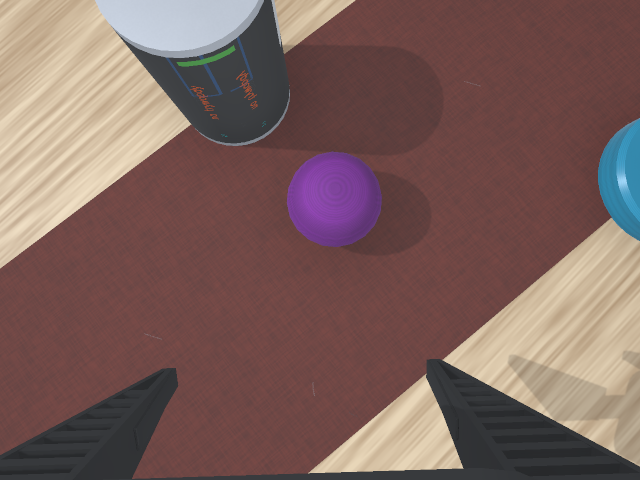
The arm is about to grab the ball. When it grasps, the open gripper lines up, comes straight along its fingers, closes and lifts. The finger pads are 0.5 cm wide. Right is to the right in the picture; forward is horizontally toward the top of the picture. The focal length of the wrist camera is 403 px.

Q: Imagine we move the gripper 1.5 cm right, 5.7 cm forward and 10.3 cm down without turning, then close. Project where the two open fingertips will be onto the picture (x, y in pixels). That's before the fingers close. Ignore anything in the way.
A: (283, 220) and (402, 215)

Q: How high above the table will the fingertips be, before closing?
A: 5.6 cm

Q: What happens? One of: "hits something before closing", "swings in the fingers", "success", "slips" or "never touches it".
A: never touches it
